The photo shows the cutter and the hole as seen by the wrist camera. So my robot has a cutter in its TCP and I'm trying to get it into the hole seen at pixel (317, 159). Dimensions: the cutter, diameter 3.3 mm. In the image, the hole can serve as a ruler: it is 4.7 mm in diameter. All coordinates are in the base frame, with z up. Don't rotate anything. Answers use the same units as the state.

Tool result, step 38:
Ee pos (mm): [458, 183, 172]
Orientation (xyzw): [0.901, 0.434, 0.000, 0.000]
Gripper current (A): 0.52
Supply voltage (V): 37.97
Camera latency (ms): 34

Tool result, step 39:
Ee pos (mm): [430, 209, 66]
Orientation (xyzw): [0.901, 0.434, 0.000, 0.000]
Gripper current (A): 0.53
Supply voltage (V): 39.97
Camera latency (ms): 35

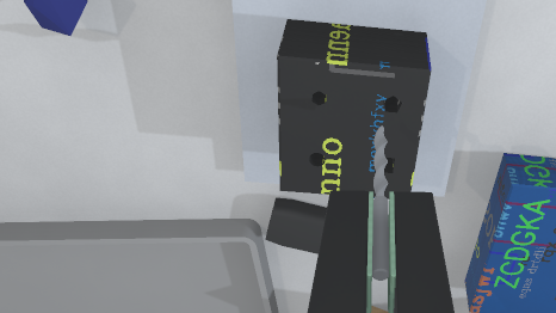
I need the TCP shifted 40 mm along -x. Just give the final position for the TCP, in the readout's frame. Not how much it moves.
[390, 209, 66]

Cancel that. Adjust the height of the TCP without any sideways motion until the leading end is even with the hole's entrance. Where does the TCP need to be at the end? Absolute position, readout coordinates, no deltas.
[430, 209, 56]
